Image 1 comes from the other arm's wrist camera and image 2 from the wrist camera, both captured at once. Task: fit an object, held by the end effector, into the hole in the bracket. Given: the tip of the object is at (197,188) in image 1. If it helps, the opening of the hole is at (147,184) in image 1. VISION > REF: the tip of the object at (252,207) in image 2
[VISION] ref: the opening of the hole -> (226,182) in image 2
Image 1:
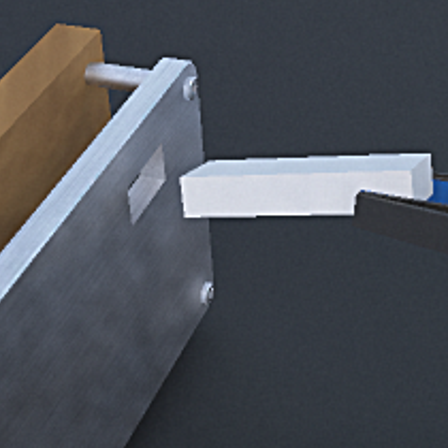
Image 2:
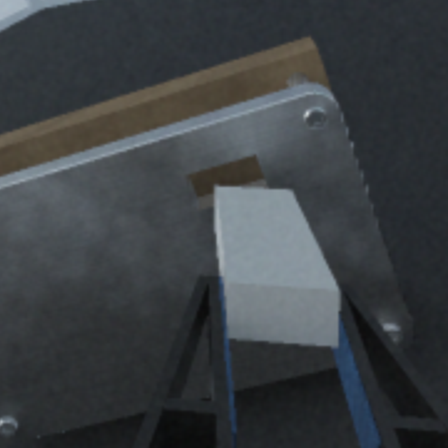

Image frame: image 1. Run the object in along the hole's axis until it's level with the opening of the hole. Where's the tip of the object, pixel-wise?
(157,181)
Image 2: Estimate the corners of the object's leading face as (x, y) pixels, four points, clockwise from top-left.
(215,185), (291,189), (290,228), (215,223)
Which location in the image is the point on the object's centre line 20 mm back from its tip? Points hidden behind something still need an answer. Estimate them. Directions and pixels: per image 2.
(263,244)
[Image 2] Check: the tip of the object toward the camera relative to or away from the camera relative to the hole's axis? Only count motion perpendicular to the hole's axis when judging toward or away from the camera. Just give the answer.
away
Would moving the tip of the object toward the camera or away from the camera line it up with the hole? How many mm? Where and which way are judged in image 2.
toward, 1 mm
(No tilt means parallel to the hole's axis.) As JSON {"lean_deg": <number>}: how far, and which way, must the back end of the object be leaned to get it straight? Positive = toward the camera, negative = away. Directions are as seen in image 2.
{"lean_deg": -11}
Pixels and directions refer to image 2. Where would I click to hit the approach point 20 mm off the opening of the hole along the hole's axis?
(232,233)
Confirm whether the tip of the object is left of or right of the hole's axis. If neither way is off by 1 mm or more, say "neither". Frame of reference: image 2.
right
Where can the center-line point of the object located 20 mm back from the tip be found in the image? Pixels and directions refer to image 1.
(294,185)
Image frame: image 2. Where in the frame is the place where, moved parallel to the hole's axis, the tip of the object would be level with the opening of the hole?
(249,186)
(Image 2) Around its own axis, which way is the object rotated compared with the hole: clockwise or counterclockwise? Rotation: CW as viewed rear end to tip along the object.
clockwise
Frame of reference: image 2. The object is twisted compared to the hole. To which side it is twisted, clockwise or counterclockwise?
Clockwise
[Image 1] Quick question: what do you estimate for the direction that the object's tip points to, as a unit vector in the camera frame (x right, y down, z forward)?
[-0.94, 0.02, 0.35]
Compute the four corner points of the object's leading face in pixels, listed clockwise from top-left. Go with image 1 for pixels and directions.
(179,177), (210,160), (214,198), (184,217)
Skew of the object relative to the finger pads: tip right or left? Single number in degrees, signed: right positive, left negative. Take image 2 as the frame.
1
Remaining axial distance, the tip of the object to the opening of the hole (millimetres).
9 mm
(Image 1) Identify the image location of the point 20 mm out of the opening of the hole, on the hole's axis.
(243,200)
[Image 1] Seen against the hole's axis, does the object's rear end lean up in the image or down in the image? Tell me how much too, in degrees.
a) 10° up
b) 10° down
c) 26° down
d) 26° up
a
